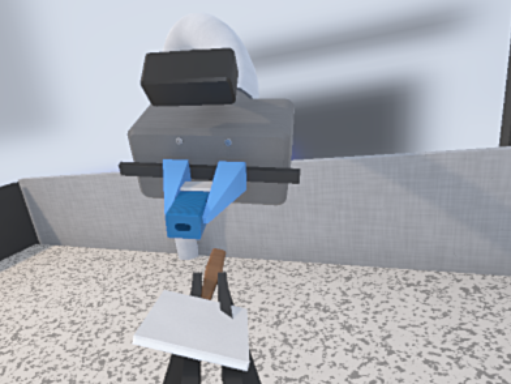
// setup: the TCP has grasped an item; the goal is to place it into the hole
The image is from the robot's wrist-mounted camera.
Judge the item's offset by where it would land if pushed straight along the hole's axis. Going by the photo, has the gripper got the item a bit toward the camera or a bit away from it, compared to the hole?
A bit away from the camera, 5 mm.
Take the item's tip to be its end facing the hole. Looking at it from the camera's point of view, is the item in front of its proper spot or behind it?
behind
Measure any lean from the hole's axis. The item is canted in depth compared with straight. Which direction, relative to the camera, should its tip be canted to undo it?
Toward the camera
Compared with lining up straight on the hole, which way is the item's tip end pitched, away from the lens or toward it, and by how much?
Away from the lens, 21.2°
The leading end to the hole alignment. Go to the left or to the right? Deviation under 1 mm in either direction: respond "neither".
Left
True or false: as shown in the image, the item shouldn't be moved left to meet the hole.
False
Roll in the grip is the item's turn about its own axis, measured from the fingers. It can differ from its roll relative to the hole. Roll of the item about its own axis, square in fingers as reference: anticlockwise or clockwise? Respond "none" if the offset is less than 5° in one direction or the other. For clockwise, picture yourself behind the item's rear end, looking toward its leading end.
Clockwise
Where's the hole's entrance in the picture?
(182, 227)
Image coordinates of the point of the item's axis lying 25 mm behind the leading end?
(216, 260)
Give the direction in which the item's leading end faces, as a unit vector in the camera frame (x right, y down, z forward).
[0.08, -0.18, 0.98]
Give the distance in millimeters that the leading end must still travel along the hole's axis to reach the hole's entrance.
1 mm
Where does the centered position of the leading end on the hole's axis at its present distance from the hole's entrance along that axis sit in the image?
(182, 228)
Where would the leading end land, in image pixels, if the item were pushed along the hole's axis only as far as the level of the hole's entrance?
(219, 249)
